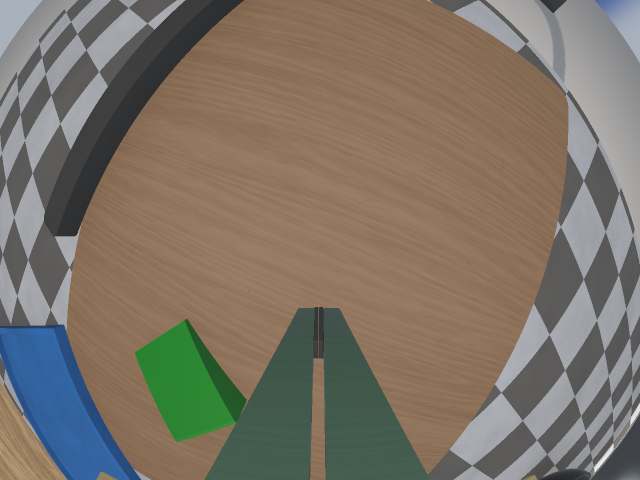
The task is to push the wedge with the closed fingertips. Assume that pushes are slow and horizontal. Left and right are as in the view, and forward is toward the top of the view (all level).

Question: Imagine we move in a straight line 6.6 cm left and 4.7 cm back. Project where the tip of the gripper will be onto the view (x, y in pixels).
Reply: [192, 392]

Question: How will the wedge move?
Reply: It slides along with almost no turn.

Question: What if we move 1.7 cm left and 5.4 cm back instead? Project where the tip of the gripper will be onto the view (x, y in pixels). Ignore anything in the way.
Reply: [285, 413]

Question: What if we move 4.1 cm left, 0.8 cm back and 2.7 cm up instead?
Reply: [204, 352]
